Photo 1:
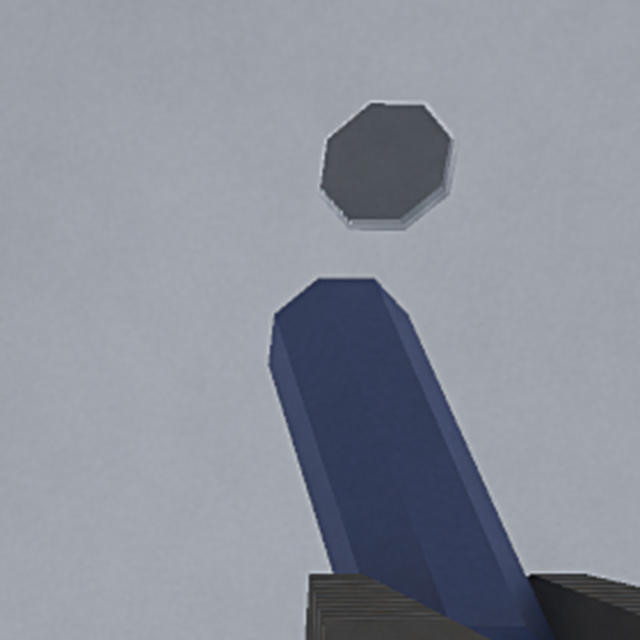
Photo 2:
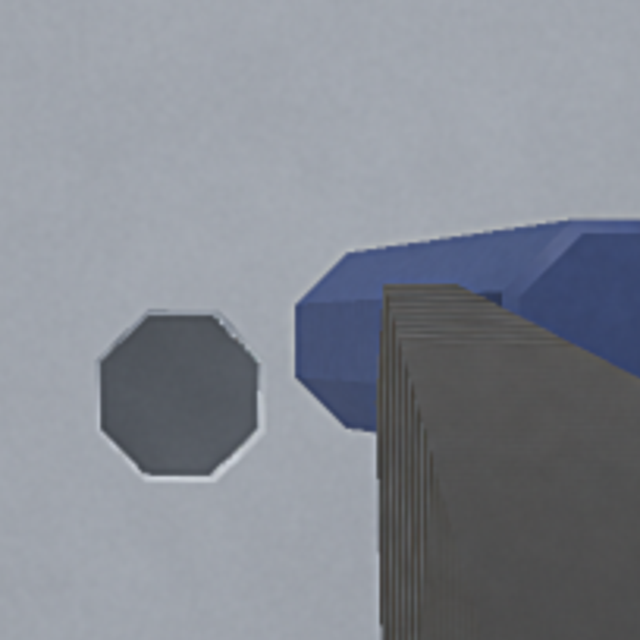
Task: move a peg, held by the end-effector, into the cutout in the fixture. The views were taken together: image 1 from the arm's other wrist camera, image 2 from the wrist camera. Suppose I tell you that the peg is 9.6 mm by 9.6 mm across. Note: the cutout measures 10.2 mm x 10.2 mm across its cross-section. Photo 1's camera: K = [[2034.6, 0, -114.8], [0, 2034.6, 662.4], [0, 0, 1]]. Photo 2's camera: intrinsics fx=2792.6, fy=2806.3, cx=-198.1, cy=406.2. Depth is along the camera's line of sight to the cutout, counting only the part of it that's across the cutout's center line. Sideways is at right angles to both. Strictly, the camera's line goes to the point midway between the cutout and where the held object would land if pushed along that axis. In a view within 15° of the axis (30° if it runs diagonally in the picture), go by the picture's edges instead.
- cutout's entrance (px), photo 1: (387, 167)
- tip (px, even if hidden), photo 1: (336, 335)
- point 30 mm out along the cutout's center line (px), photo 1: (474, 330)
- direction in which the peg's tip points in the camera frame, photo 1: [0.01, -0.58, 0.81]
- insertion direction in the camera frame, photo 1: [0.00, -0.57, 0.82]
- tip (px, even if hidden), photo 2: (380, 340)
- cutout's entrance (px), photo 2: (181, 396)
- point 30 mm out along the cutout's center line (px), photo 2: (260, 413)
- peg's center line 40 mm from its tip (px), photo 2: (592, 341)
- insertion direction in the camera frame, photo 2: [0.00, -0.03, 1.00]
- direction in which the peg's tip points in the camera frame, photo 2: [-0.01, -0.02, 1.00]
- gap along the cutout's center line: 23.1 mm
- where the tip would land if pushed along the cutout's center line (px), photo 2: (304, 336)
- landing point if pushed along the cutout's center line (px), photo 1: (285, 211)
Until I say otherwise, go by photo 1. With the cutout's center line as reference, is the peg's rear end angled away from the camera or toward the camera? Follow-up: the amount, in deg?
0°
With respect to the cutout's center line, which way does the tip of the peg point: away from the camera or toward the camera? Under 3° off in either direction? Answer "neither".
neither
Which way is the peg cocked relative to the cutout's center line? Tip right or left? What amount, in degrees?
right, 1°
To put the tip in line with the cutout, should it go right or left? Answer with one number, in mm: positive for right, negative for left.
8.6
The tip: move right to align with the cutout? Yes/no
yes
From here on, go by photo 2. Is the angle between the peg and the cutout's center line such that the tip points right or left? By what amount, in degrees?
0°
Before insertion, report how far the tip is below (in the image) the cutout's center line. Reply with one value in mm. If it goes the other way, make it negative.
-3.8
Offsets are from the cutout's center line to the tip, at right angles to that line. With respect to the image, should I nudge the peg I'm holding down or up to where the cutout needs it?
down
